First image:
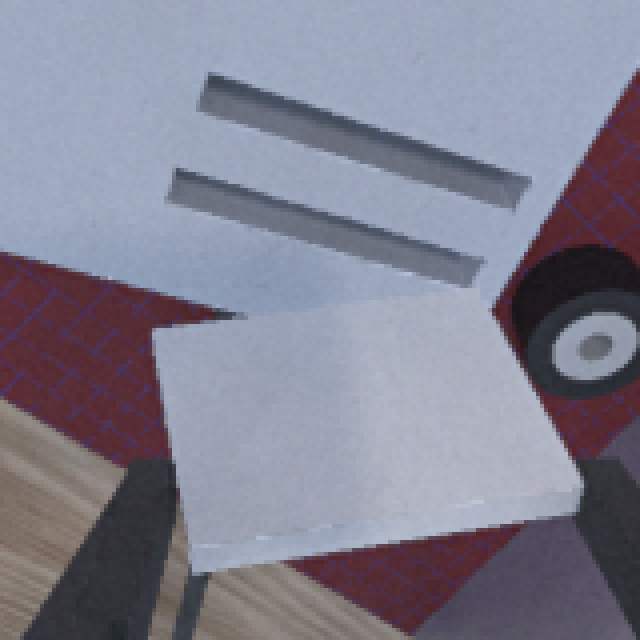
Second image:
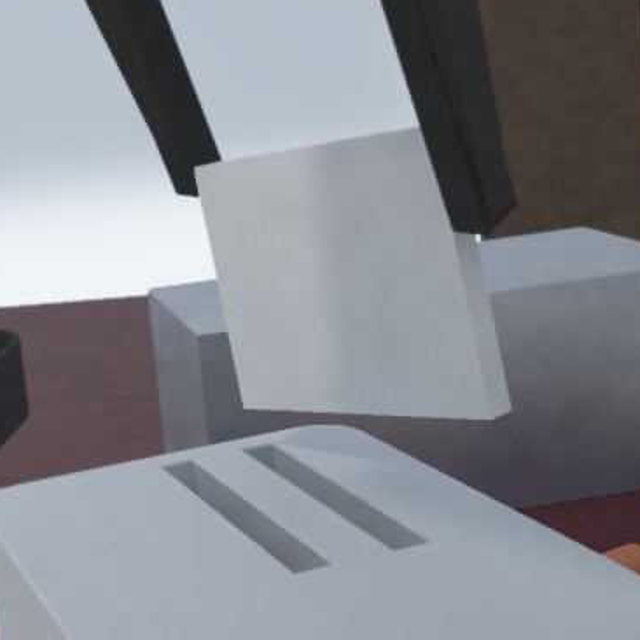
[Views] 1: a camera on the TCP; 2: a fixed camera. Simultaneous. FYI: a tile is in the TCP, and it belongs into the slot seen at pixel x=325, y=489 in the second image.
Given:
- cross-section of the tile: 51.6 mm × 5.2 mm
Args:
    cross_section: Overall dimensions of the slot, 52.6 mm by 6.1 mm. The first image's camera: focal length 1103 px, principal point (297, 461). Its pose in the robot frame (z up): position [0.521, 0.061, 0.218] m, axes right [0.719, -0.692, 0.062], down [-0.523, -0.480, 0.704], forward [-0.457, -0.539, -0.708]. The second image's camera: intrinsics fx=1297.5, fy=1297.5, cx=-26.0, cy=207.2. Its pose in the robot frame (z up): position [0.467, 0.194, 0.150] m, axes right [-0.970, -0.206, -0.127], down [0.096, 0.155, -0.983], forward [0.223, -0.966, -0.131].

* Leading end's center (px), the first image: (317, 320)
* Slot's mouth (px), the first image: (330, 233)
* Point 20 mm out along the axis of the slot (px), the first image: (342, 309)
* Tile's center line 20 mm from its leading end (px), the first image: (346, 403)
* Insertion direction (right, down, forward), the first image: [-0.06, -0.70, 0.71]
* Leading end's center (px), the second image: (365, 410)
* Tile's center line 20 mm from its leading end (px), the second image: (341, 293)
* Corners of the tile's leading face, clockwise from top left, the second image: (243, 409), (263, 401), (511, 411), (491, 420)
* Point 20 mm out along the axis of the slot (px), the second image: (314, 373)
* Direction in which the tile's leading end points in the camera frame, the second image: [0.21, 0.98, 0.02]
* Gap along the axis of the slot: 12.0 mm
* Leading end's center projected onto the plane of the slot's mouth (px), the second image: (371, 478)
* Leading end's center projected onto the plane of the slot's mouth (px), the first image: (312, 275)

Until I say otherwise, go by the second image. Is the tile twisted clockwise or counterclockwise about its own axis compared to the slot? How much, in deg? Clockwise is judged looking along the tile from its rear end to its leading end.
22° counterclockwise

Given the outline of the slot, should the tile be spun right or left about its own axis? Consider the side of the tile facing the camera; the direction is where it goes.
Left

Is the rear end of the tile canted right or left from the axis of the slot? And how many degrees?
6° left

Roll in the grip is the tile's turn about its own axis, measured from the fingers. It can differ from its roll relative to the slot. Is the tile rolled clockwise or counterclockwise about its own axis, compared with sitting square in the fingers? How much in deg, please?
1° counterclockwise

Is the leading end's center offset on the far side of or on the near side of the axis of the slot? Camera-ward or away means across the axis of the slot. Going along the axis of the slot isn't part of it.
Far side

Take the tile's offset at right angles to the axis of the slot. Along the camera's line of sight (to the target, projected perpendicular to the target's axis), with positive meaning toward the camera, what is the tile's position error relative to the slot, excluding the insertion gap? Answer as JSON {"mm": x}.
{"mm": -4.1}

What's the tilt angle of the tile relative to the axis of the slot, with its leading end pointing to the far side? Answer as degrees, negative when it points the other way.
-5

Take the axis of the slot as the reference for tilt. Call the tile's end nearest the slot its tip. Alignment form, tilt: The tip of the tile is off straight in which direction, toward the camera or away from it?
The tip is off straight by 5° toward the camera.
